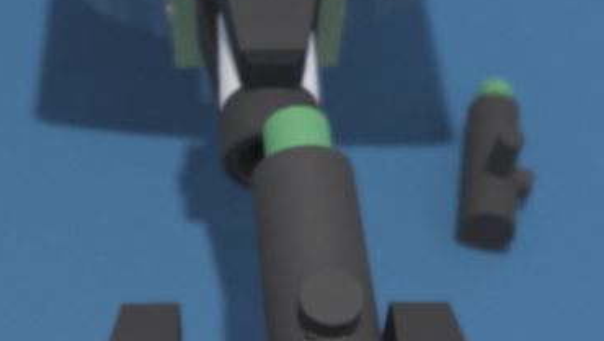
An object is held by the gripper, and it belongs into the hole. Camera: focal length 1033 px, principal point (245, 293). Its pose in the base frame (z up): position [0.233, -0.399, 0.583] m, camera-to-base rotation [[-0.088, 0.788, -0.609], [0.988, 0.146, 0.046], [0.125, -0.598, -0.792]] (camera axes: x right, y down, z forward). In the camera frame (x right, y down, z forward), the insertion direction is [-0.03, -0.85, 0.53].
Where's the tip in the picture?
(295, 127)
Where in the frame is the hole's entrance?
(272, 163)
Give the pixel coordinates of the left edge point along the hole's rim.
(238, 165)
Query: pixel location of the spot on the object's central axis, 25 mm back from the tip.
(322, 324)
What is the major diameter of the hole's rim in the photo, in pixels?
70 px
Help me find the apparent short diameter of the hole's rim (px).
44 px
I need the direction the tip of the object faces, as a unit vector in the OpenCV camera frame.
[-0.08, -0.86, 0.50]
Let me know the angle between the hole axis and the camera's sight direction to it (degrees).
51°
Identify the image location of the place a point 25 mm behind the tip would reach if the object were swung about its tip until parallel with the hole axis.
(309, 321)
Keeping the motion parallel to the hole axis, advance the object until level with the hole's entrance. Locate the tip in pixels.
(294, 114)
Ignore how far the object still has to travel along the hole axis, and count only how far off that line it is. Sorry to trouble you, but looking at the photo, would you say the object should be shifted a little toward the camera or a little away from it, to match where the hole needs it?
away
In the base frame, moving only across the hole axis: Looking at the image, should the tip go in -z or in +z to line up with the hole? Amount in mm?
-z, 9 mm
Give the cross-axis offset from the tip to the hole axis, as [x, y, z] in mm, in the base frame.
[-0.6, -1.2, -8.8]
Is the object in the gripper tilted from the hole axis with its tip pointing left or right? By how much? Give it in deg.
left, 3°
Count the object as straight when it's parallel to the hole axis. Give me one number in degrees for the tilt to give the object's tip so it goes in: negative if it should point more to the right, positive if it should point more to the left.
-3°
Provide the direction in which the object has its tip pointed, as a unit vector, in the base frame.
[-0.98, -0.18, 0.10]
